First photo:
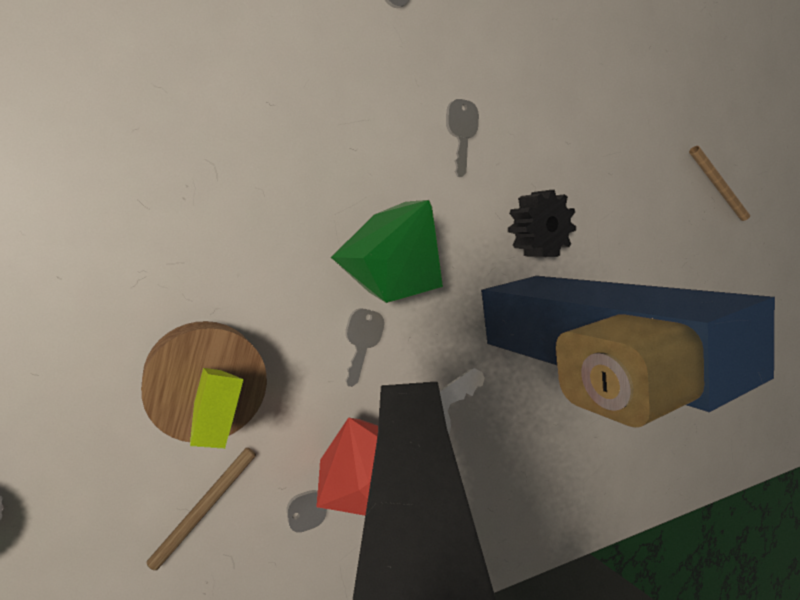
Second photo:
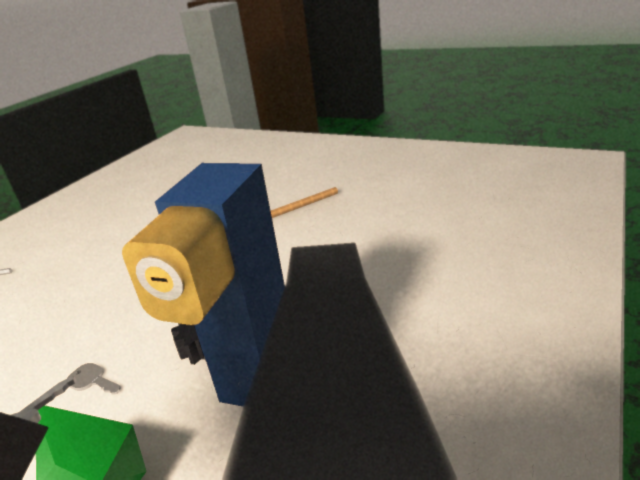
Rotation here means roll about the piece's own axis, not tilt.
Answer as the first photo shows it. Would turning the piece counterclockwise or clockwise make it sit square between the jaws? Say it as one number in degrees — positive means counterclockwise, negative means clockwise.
-28
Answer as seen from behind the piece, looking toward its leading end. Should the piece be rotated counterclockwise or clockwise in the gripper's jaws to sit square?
clockwise
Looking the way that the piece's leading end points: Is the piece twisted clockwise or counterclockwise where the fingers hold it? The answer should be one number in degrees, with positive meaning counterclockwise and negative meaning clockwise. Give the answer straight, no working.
28
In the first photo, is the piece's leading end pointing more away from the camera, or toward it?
away
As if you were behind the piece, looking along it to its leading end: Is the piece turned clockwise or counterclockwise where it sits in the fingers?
counterclockwise
